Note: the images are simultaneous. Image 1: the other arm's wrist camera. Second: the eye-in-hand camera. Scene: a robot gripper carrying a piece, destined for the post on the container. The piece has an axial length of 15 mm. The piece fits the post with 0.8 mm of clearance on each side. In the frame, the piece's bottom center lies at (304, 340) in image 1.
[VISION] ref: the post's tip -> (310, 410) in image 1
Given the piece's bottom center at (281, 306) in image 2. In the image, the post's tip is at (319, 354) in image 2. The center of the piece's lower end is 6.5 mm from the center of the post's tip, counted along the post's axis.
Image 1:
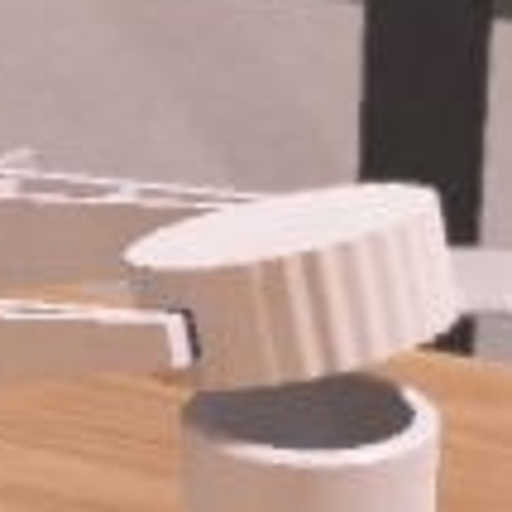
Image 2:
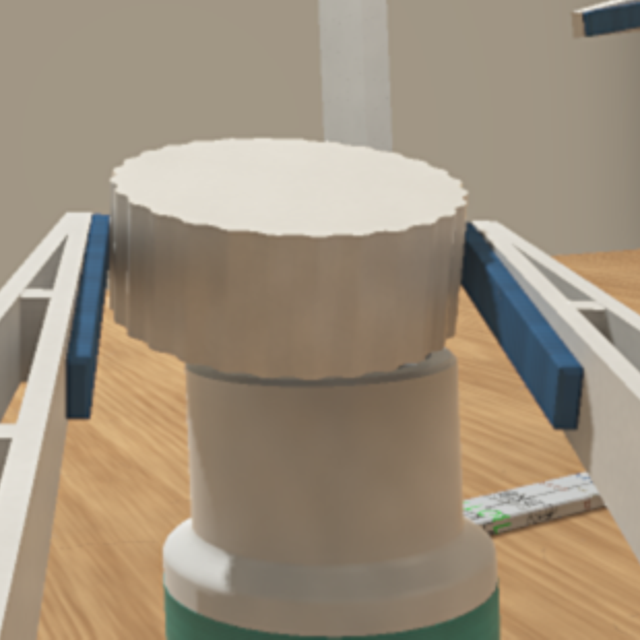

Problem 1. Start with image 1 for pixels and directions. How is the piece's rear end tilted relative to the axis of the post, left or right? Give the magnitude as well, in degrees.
Left, 13°
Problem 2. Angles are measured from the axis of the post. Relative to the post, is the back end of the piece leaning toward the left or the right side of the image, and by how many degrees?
Toward the left side, 13 degrees
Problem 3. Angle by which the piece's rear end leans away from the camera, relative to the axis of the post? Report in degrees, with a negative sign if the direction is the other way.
6
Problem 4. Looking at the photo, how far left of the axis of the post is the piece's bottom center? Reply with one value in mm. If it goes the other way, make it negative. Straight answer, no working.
1.0
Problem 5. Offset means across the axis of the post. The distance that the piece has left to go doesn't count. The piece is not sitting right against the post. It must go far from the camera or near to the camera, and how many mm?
Near to the camera, by 7.0 mm.
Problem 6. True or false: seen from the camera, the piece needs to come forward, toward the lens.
True
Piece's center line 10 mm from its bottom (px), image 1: (288, 263)
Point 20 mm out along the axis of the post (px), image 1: (314, 254)
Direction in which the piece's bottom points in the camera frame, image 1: [0.17, 0.95, 0.27]
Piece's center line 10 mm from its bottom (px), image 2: (285, 222)
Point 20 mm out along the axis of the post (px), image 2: (312, 185)
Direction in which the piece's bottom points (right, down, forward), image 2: [-0.02, 0.97, 0.24]
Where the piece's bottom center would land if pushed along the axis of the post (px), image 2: (283, 364)
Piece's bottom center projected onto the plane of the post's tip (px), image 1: (302, 389)
